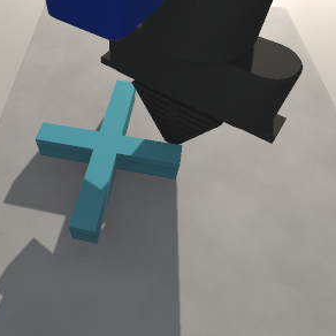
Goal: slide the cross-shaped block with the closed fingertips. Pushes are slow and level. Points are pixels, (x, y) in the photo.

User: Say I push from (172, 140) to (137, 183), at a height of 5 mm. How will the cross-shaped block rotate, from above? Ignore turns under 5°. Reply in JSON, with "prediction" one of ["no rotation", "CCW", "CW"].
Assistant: {"prediction": "CW"}
